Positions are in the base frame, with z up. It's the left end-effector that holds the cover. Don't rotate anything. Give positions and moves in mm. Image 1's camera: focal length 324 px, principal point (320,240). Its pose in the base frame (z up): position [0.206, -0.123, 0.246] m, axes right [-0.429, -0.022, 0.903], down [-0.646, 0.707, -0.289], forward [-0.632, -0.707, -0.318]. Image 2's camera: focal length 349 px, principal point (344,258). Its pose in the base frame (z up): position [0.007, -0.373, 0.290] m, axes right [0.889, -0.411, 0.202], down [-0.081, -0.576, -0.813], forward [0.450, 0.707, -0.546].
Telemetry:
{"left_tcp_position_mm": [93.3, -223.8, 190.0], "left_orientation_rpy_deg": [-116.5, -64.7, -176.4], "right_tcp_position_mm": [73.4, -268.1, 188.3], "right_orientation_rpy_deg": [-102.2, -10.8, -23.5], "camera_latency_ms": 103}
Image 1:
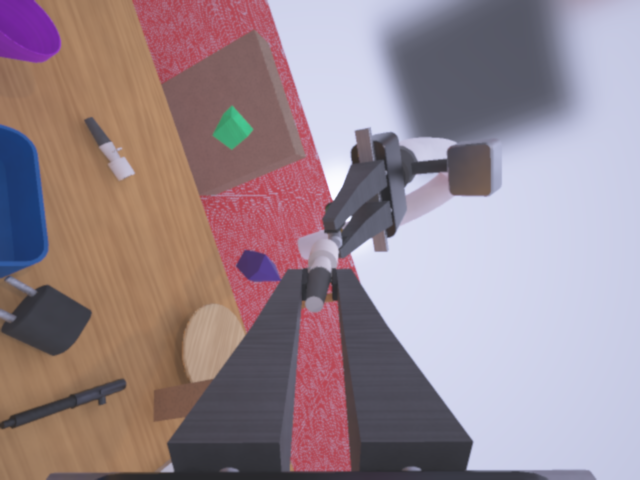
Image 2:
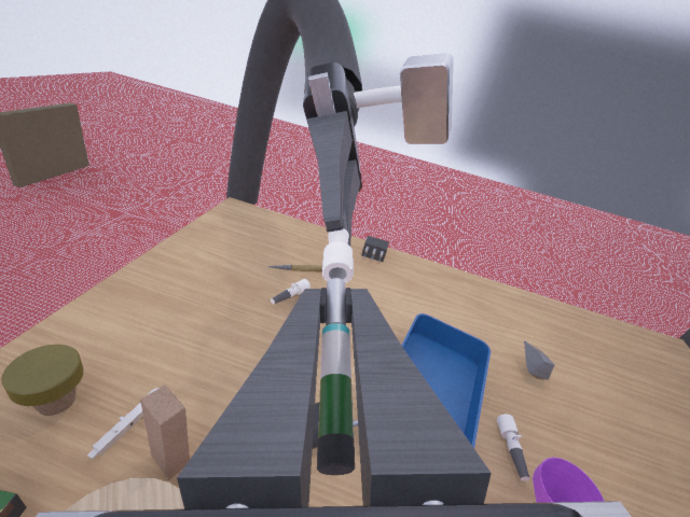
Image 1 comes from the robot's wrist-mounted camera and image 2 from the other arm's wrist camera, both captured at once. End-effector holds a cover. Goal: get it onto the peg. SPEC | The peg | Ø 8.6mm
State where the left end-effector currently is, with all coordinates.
[93.3, -223.8, 190.0]
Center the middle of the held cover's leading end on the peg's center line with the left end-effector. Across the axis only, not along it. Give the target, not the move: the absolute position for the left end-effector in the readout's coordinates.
[90.9, -224.1, 196.0]
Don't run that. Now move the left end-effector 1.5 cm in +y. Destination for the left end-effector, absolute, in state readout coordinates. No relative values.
[93.3, -208.8, 190.0]
